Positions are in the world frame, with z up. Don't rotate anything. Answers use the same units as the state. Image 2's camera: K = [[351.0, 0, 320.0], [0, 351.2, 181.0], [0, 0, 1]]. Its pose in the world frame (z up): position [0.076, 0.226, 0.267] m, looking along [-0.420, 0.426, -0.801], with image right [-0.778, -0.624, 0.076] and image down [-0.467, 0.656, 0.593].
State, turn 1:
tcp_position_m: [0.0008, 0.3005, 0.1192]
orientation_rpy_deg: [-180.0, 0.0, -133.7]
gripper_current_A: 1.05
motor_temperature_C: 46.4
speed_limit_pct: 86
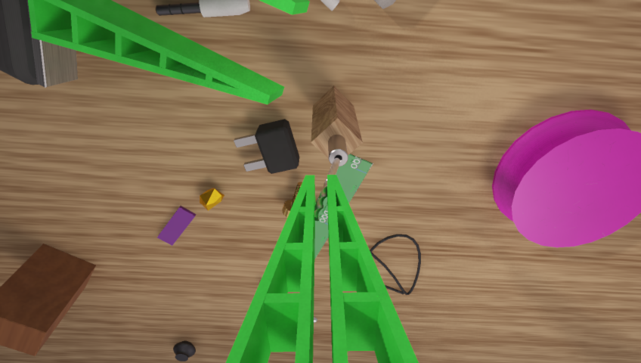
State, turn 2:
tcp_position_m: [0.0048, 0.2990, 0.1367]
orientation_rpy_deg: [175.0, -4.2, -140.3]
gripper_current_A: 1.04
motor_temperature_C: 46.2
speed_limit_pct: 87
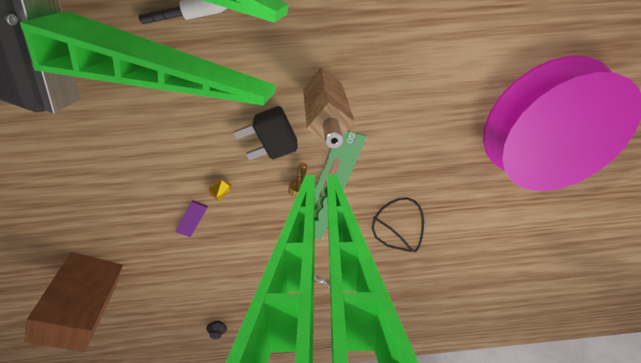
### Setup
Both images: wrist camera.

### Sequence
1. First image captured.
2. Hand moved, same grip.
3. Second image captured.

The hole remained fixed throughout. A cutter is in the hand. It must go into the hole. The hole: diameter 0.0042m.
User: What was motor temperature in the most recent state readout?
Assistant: 46.2 C

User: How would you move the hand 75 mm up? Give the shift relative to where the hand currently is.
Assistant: [0.0000, 0.0000, 0.0750]
